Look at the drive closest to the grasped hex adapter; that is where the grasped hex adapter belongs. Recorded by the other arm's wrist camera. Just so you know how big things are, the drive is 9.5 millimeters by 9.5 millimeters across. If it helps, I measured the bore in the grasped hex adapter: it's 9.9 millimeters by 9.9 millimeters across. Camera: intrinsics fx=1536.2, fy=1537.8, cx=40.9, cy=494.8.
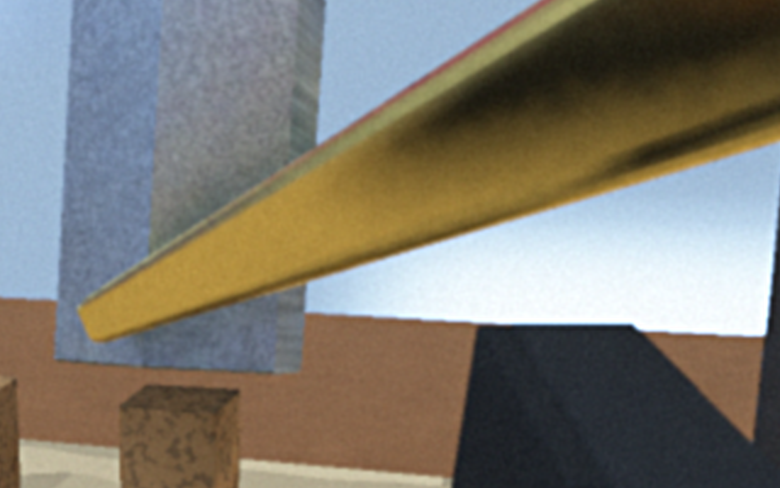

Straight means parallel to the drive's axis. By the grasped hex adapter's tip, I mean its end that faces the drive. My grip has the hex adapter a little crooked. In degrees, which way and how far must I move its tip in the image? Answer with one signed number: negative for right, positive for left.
-3.8°
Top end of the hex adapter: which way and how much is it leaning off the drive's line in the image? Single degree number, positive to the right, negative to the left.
3.8°
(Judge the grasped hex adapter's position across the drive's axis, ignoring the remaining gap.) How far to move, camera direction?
3.1 mm away from the camera.
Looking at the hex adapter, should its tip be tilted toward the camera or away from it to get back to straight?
away
